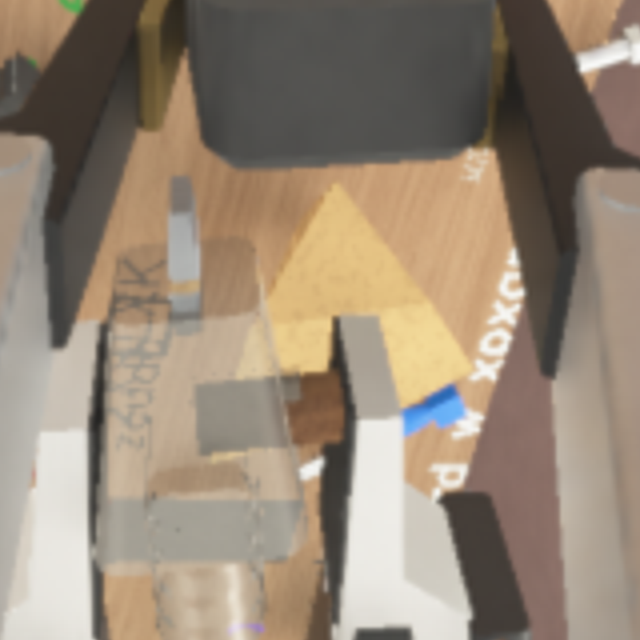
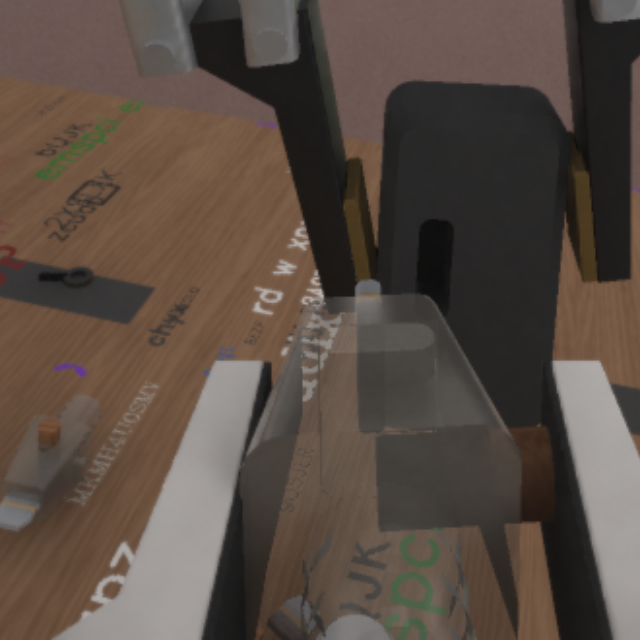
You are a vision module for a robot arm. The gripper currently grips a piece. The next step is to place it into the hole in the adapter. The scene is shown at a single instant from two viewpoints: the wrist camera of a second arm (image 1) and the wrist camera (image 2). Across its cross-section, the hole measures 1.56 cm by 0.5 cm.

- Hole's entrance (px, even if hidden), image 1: (264, 85)
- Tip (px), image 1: (179, 194)
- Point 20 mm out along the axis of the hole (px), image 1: (263, 248)
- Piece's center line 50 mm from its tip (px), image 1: (207, 559)
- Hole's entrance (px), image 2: (434, 270)
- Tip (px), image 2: (367, 313)
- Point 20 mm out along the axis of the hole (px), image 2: (442, 352)
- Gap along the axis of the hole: 12 mm
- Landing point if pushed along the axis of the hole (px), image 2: (369, 266)
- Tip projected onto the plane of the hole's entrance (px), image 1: (178, 89)

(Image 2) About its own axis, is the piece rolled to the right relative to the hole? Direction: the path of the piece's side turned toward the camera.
No

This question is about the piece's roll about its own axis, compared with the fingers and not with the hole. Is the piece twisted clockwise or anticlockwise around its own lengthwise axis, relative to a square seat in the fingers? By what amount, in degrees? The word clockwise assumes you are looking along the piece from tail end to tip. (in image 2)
0°

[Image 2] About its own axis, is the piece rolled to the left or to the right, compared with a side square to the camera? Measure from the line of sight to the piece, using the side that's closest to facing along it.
Right

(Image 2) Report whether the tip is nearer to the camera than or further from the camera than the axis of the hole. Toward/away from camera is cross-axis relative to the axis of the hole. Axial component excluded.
Nearer

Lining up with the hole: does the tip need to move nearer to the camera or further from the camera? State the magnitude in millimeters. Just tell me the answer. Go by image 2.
Further, 1 mm

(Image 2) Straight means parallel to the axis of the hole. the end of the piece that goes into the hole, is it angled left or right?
left

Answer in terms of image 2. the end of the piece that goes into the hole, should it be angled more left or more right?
right
